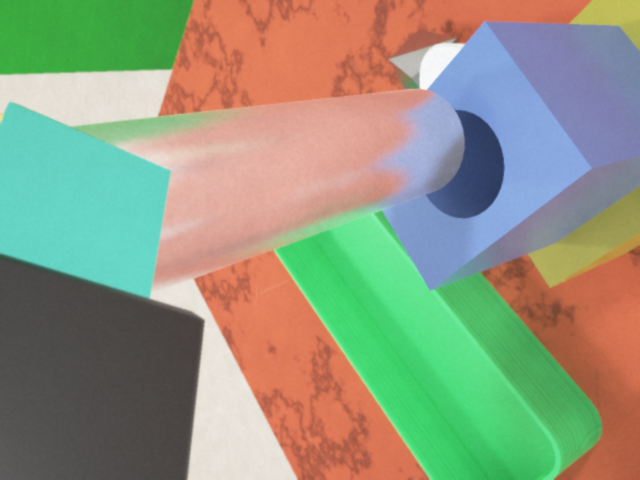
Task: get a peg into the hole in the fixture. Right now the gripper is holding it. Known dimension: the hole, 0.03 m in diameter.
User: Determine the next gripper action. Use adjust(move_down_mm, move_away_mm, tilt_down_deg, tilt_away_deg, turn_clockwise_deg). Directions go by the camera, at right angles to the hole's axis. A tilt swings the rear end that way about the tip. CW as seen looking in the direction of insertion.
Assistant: adjust(8.0, -4.6, -3, 10, 0)
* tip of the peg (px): [416, 142]
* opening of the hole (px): [457, 165]
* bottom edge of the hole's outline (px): [465, 218]
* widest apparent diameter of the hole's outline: 108 px
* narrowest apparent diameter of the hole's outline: 87 px
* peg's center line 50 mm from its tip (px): [294, 170]
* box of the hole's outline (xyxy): [416, 110, 504, 218]
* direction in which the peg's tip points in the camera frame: [0.63, -0.24, 0.74]
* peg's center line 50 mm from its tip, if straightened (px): [266, 165]
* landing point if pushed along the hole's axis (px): [440, 138]
